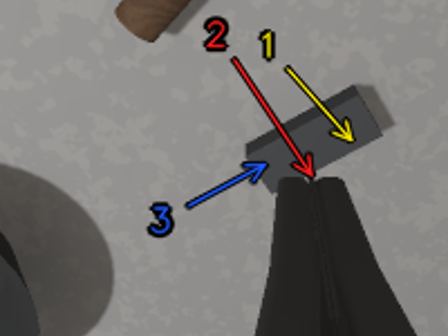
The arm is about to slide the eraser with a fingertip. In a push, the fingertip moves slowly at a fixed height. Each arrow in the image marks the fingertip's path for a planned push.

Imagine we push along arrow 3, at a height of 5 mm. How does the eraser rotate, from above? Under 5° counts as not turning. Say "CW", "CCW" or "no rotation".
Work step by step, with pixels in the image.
The push goes from (188, 205) to (264, 164).
In the image, it goes mostly right.
The center of mass is at (312, 140).
The push's line passes through the center of mass.
Pushing right, through the center of mass, slides it with almost no turn.
Answer: no rotation
